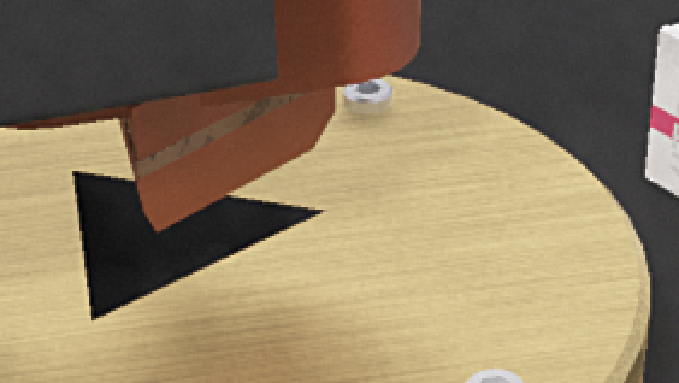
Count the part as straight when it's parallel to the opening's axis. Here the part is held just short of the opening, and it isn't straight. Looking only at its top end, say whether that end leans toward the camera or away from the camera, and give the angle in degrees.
Toward the camera, 3°
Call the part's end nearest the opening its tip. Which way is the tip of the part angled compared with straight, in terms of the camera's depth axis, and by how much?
Away from the camera, 3°
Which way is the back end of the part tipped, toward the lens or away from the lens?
Toward the lens
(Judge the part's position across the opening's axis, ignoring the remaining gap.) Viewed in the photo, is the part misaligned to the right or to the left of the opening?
Right
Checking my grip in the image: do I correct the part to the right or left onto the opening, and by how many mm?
Left, 4 mm
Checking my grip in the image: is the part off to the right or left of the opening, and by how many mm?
Right, 4 mm
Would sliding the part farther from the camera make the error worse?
No
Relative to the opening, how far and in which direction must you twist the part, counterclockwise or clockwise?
Twist it 3° clockwise.
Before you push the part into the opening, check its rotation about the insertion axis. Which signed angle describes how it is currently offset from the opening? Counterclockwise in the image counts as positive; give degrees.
+3°
